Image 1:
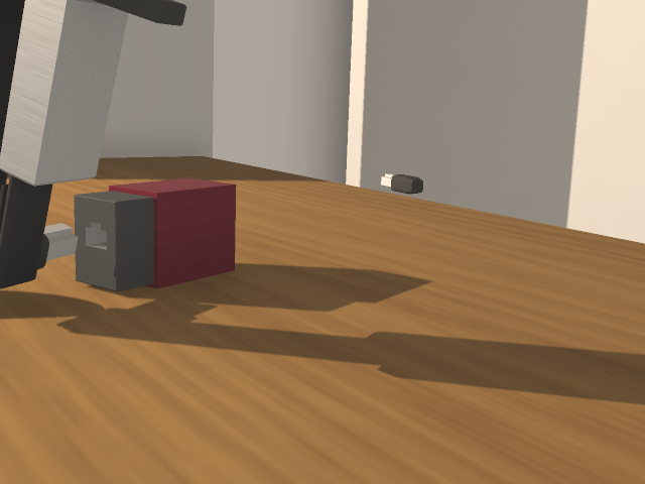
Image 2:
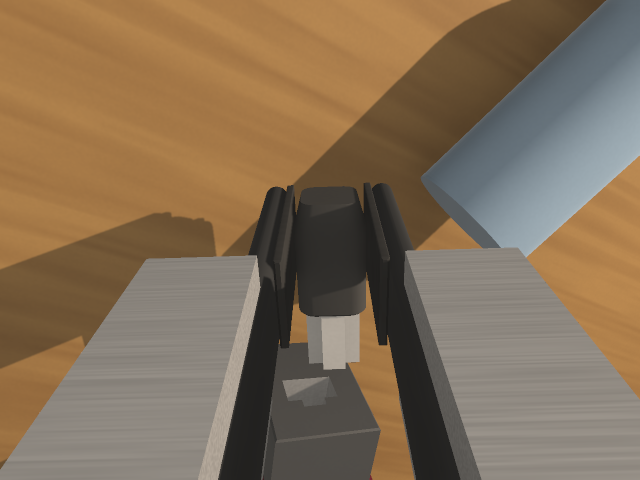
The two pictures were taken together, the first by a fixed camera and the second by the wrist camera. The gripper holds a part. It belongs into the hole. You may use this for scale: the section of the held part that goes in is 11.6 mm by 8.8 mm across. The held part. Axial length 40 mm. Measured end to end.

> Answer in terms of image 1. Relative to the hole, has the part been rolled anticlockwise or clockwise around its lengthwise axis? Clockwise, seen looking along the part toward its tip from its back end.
clockwise
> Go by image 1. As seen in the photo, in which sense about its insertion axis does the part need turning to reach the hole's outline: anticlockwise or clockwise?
anticlockwise
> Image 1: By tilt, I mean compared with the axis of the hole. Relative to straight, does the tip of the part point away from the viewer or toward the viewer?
away
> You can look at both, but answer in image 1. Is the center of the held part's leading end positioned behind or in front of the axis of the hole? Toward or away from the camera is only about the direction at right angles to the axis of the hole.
behind
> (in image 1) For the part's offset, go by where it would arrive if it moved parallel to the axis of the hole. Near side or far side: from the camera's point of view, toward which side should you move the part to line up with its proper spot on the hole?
Near side
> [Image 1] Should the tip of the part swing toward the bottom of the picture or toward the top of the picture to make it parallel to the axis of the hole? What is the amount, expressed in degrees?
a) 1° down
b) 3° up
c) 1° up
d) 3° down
d
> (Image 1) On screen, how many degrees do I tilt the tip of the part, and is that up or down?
3°, down
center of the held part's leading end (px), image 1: [65, 239]
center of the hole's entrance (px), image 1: [96, 238]
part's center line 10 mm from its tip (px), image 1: [44, 243]
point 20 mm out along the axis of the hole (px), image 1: [49, 245]
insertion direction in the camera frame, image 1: [0.58, -0.13, 0.81]
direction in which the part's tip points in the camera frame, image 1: [0.43, -0.16, 0.89]
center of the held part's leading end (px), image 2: [334, 354]
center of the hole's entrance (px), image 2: [309, 388]
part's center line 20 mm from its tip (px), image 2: [331, 281]
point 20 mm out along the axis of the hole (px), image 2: [320, 318]
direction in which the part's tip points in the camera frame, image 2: [0.04, 0.90, 0.43]
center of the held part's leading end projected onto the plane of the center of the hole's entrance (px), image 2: [328, 387]
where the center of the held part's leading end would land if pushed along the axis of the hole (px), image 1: [87, 235]
